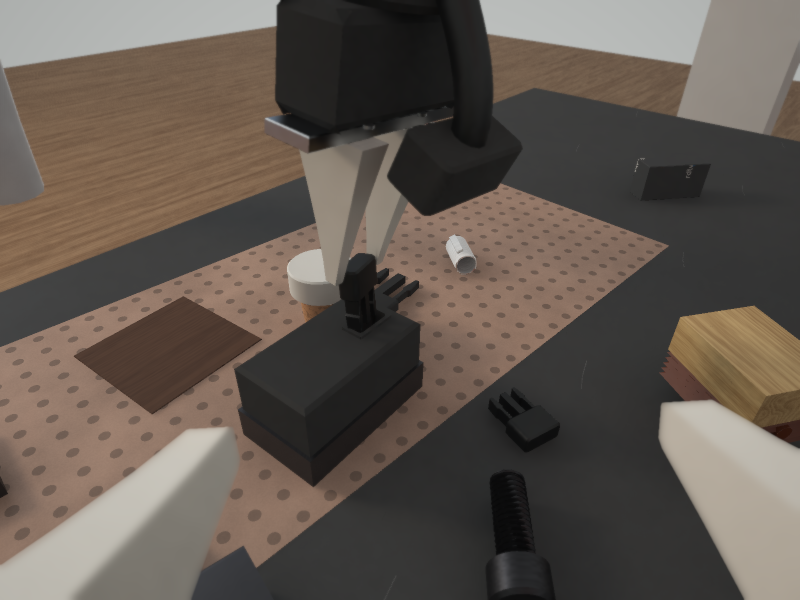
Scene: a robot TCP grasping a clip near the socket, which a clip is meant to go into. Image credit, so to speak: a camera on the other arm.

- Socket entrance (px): [367, 320]
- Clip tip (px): [362, 320]
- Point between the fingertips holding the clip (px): [355, 272]
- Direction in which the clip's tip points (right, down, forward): [0.05, 0.88, 0.48]
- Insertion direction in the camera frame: [-0.01, 0.82, 0.58]
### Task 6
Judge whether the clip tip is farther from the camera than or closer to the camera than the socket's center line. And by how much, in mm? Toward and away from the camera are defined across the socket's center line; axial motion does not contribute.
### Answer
Closer, 3.0 mm
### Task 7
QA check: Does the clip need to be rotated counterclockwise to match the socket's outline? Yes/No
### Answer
No
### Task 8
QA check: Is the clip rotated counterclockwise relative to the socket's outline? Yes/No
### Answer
Yes
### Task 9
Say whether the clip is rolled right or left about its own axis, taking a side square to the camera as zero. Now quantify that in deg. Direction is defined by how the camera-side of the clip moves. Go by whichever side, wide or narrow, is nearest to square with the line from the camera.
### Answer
Left, 29.8°
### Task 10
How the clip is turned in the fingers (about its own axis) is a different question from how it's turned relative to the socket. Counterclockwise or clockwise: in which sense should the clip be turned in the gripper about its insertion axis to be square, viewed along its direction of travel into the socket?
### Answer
Clockwise
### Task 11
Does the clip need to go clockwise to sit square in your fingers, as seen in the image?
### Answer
Yes
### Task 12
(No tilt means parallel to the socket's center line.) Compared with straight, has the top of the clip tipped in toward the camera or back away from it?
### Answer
It has tipped 6.9 degrees back away from the camera.
